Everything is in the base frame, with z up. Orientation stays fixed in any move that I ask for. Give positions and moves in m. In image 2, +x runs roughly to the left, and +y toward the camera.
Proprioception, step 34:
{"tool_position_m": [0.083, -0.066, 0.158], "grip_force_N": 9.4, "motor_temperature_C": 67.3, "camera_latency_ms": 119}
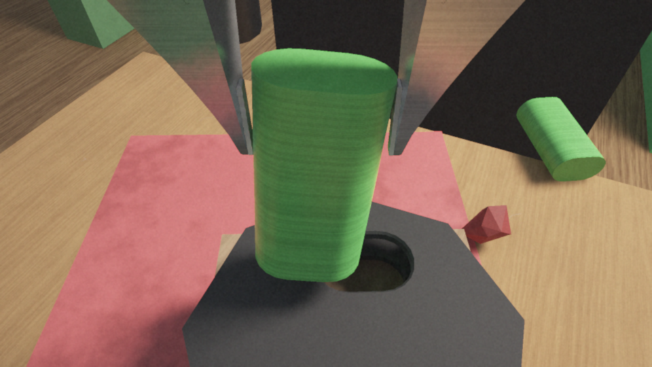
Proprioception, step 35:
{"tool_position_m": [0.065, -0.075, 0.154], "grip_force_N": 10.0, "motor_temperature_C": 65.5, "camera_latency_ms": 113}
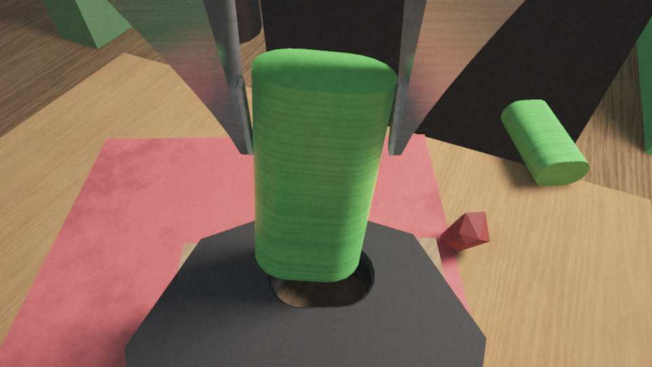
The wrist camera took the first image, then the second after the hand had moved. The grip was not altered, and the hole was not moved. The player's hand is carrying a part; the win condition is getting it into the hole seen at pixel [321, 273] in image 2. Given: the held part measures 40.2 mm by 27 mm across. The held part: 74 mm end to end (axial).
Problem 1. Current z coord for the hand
0.154 m
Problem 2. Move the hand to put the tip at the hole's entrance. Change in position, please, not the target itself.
[-0.005, 0.003, -0.011]
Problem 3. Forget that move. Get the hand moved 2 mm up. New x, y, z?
[0.065, -0.075, 0.156]
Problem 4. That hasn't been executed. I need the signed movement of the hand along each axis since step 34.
[-0.018, -0.009, -0.004]
